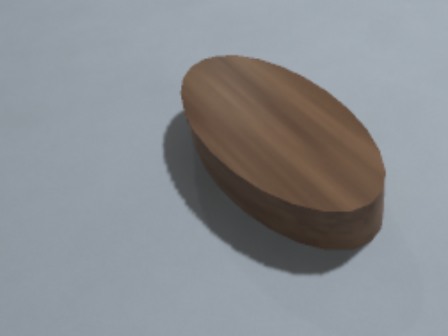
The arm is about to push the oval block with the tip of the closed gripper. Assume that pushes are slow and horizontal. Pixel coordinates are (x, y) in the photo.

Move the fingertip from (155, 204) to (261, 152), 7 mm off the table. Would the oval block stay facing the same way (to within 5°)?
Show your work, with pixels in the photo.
In the photo, it goes mostly right.
The center of mass is at (276, 139). Projected to the push's height, it's at (276, 144).
The push's line passes through the center of mass.
Pushing right, through the center of mass, slides it with almost no turn.
Answer: Yes.
